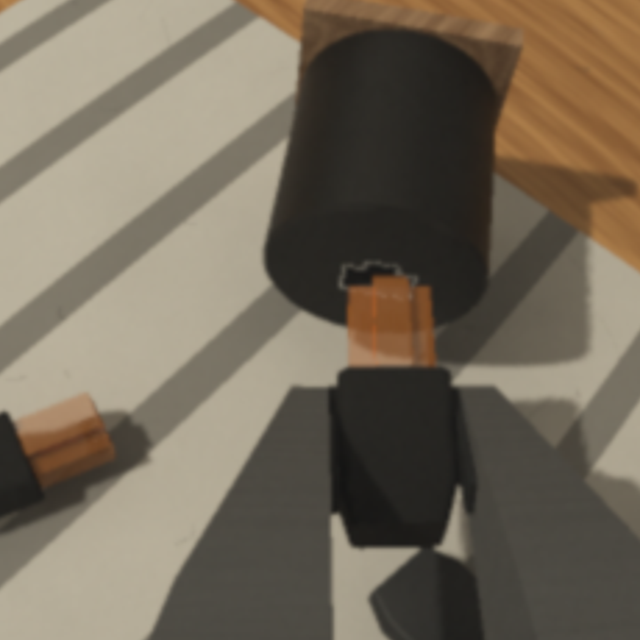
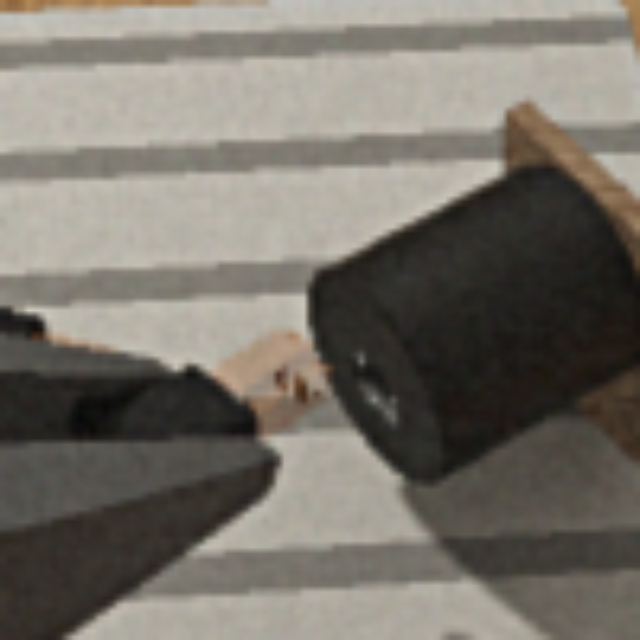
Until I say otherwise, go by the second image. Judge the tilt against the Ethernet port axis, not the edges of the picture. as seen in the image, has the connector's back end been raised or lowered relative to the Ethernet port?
it's been lowered.
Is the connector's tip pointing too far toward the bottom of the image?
No
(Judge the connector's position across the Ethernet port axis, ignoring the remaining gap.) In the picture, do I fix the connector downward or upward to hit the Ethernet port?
Fix it downward in the picture.
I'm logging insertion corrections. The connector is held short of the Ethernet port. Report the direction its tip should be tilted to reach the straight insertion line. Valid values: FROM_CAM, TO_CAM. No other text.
TO_CAM
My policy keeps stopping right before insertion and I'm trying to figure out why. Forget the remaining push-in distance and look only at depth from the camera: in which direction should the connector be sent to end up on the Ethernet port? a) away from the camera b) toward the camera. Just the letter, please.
a
